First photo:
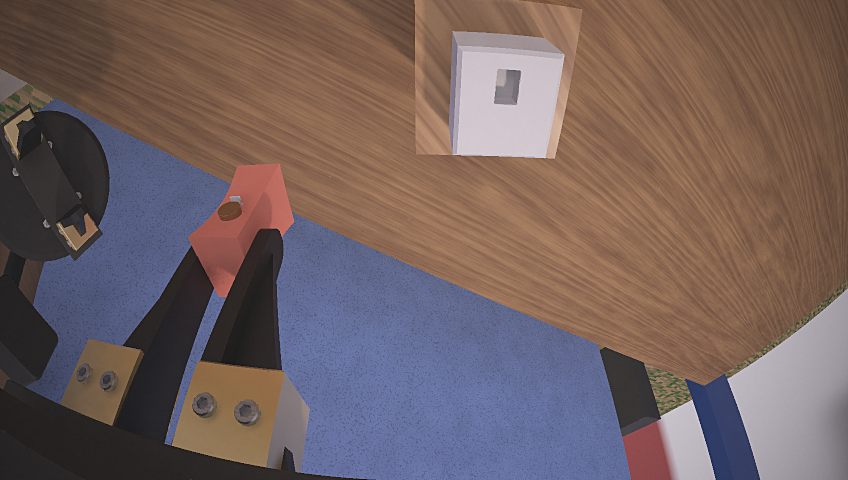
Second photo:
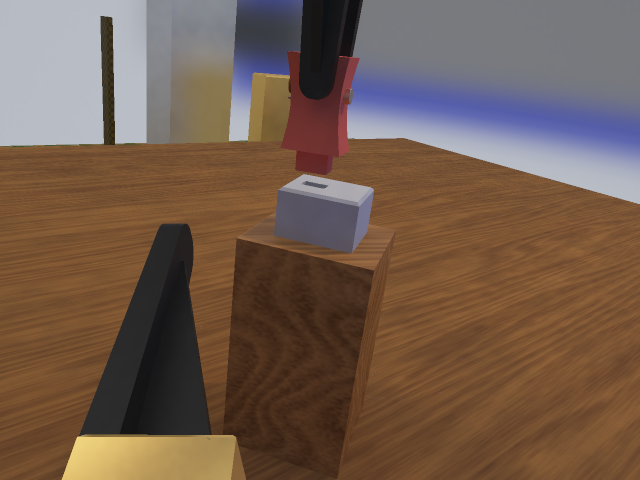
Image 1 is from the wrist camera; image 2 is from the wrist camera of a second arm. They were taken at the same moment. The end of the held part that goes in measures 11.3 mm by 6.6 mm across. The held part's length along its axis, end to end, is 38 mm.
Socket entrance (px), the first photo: (507, 87)
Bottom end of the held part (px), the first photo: (274, 180)
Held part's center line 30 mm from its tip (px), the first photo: (238, 246)
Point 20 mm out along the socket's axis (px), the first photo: (520, 111)
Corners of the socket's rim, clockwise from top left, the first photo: (497, 69), (521, 70), (516, 105), (494, 103)
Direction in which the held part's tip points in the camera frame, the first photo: [0.01, -0.67, 0.75]
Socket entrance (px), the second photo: (314, 184)
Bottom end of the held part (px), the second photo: (313, 170)
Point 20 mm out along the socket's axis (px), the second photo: (319, 145)
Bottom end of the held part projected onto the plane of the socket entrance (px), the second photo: (305, 237)
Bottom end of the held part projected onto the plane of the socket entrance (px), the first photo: (295, 141)
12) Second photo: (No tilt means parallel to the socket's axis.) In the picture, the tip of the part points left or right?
right
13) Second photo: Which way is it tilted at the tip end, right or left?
right
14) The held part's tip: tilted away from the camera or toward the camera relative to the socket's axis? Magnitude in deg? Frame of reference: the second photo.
0.0°
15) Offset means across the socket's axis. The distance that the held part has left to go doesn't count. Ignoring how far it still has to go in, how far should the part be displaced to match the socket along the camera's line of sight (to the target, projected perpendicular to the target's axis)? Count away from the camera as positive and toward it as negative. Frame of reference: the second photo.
+75.7 mm
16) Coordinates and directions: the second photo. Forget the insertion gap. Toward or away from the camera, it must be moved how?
Away from the camera
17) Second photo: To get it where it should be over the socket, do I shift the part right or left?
right
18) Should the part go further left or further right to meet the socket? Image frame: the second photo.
right
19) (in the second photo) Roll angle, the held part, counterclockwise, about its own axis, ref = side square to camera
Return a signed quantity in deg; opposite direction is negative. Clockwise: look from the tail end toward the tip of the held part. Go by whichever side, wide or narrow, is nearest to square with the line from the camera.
-16.7
